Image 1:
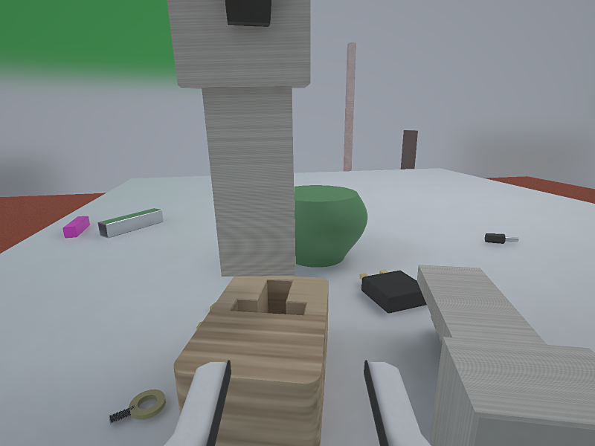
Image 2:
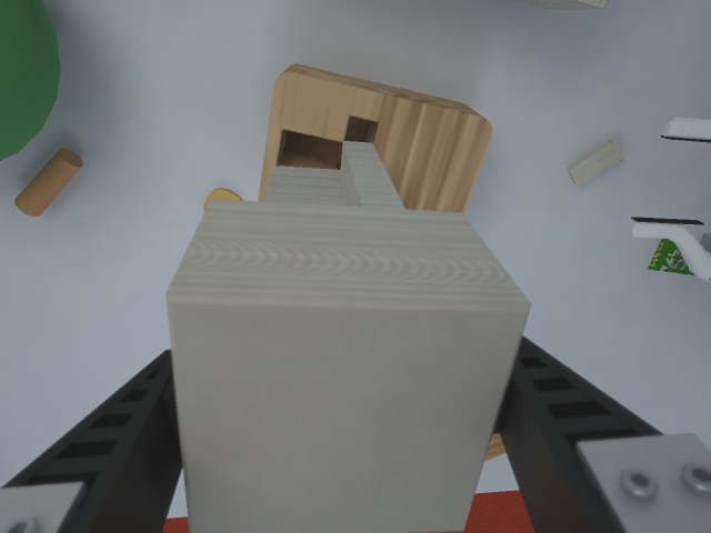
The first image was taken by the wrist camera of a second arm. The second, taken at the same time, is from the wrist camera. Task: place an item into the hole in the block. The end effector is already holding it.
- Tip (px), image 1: (261, 259)
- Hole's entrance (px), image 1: (273, 294)
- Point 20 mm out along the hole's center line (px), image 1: (272, 265)
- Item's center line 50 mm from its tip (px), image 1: (257, 179)
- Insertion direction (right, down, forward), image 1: [0.01, 0.96, 0.29]
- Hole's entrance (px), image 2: (324, 158)
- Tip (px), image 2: (320, 187)
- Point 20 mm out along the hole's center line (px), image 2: (322, 169)
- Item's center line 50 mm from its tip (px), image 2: (324, 233)
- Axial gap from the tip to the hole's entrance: 24 mm
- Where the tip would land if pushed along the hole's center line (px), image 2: (321, 171)
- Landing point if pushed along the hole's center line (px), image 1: (263, 294)
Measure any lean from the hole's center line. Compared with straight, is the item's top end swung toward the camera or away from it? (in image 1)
The top end is swung toward the camera.
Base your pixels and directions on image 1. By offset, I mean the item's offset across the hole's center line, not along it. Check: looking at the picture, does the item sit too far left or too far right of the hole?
Too far left
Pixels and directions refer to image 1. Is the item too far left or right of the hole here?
left
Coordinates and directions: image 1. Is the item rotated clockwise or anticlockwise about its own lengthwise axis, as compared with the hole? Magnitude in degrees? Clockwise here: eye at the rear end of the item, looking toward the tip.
Anticlockwise, 7°
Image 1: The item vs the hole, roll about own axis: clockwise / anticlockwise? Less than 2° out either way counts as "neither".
Anticlockwise
